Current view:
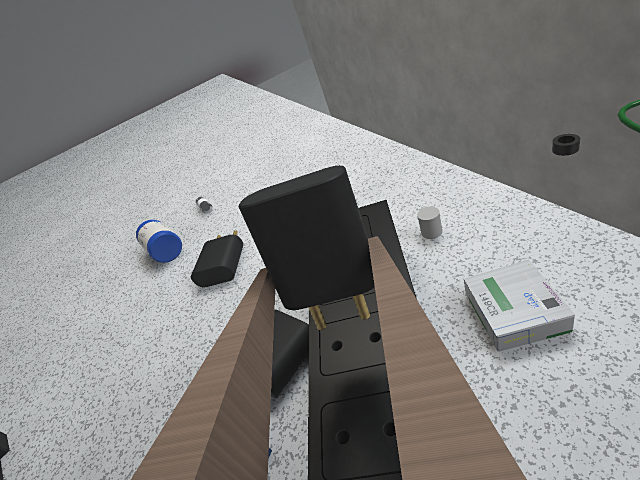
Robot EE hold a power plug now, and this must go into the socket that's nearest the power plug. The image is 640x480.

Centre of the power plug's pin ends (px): (343, 322)
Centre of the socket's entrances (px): (355, 341)
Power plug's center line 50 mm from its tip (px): (302, 216)
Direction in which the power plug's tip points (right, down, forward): [0.33, 0.87, 0.37]
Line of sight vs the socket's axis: 37°
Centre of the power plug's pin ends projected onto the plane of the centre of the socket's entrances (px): (359, 354)
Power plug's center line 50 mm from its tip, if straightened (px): (299, 234)
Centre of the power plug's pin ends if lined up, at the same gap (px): (340, 309)

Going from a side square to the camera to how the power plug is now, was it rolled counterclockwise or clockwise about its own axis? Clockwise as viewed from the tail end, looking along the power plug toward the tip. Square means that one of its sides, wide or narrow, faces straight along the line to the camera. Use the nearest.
Clockwise

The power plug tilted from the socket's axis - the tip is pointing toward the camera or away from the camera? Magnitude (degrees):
Toward, 14°

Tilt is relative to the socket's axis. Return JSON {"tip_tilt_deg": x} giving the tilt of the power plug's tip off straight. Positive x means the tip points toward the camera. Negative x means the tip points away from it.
{"tip_tilt_deg": 14}

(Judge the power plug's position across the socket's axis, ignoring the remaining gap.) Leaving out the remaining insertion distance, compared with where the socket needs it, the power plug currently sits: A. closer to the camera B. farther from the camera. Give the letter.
A

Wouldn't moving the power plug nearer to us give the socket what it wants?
No
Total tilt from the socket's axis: 15°
